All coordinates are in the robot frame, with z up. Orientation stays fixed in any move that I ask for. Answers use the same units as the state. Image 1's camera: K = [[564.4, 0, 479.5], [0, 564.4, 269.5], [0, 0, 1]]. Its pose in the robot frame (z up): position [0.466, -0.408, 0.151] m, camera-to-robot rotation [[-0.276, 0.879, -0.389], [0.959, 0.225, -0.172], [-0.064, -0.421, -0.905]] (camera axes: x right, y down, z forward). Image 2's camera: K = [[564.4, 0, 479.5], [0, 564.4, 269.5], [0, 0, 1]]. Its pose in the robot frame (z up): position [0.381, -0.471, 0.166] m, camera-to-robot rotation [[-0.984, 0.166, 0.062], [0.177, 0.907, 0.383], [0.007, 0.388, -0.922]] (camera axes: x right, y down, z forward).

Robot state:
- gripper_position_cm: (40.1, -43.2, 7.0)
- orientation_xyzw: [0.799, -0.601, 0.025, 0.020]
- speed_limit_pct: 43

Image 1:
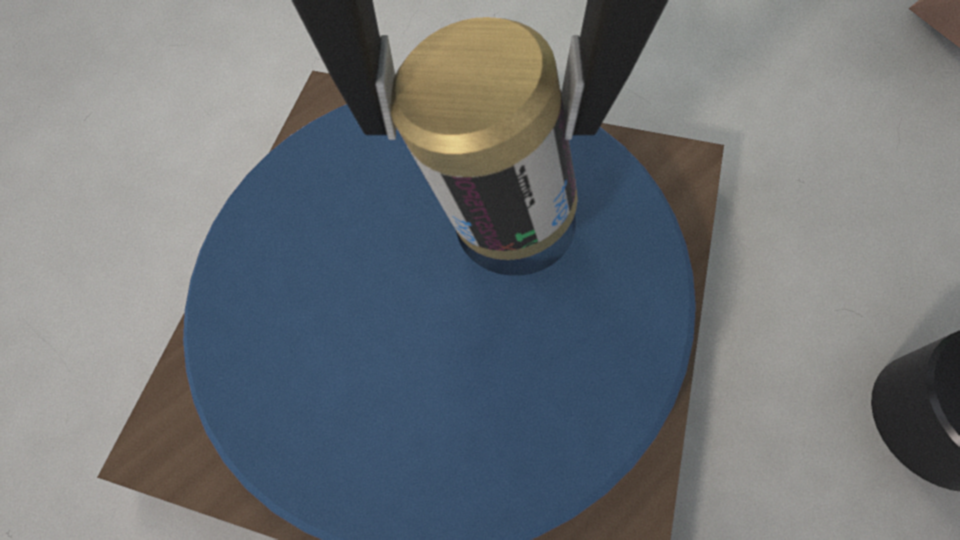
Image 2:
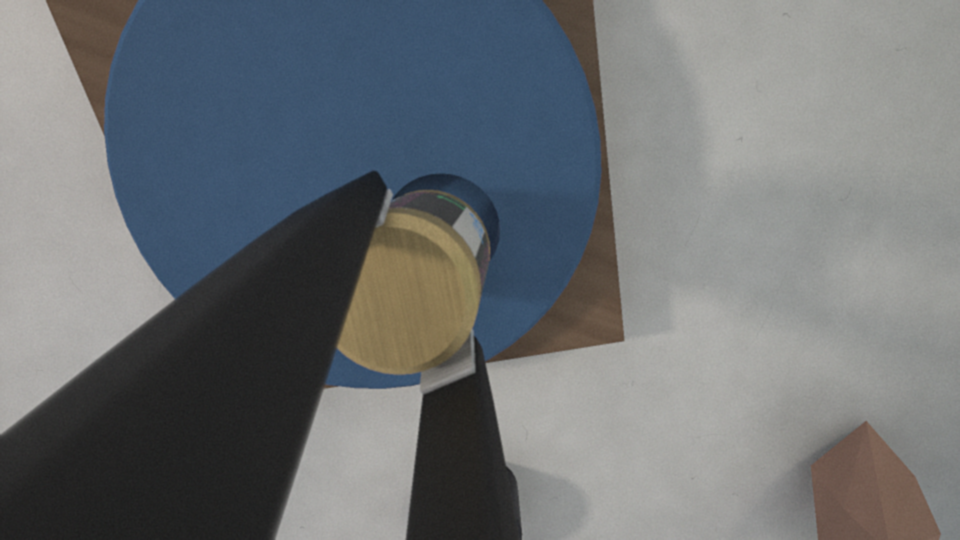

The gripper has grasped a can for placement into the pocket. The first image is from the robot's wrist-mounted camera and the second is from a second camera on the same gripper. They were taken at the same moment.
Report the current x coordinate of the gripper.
40.1 cm
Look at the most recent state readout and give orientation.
[0.799, -0.601, 0.025, 0.020]
